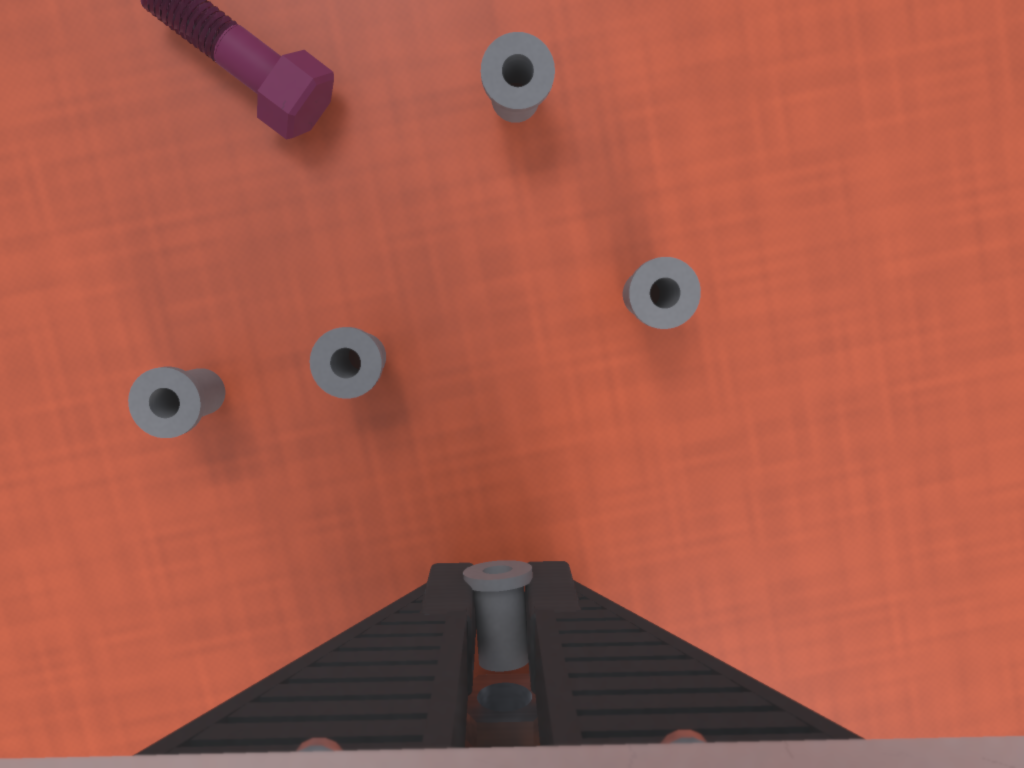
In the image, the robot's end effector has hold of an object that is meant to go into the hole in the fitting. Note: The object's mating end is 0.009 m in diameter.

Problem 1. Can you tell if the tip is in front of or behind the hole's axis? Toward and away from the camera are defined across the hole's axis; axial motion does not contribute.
behind
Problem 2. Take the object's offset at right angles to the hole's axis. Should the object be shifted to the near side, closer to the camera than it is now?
Yes
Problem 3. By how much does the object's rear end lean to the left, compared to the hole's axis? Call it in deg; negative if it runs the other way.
+3.5
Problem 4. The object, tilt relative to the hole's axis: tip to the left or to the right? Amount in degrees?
3.5° right
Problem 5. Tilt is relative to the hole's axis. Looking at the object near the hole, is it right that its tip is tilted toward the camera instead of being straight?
Yes
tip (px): (504, 660)
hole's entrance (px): (504, 696)
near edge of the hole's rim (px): (504, 711)
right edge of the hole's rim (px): (532, 696)
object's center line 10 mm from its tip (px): (500, 604)
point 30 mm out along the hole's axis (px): (502, 527)
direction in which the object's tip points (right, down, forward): [0.07, 1.00, 0.03]
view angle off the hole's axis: 61.1°
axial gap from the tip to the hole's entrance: 4.6 mm
